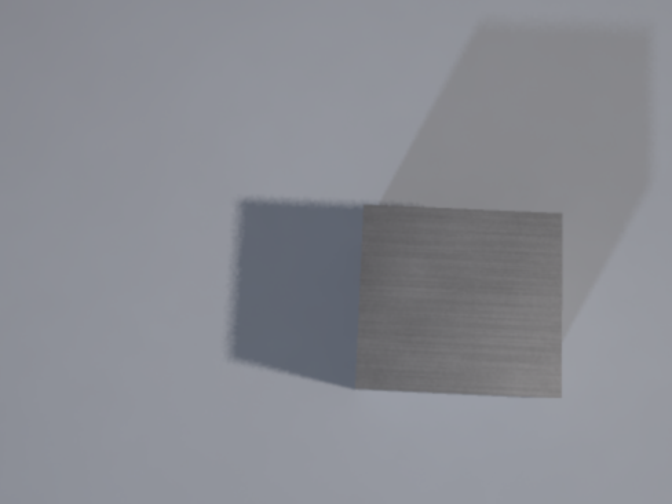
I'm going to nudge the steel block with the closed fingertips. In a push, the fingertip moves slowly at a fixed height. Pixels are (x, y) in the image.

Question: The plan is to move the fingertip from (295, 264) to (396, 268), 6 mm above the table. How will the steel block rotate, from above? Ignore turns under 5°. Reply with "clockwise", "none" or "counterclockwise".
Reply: clockwise
